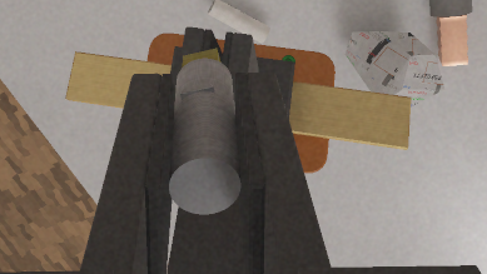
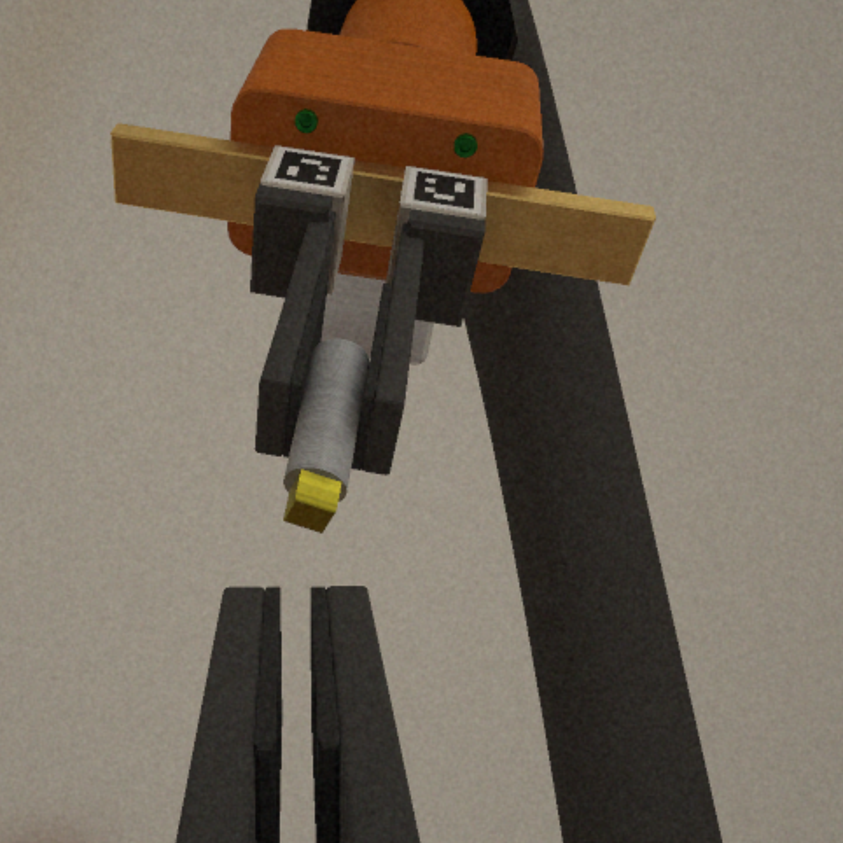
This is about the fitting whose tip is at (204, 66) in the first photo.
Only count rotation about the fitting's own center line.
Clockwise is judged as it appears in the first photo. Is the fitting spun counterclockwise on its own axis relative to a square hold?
Yes
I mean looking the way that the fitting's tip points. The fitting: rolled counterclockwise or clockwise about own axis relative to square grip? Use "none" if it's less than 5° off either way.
Counterclockwise
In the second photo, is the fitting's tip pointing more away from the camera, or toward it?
Toward
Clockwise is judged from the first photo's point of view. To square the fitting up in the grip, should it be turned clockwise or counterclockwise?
Clockwise
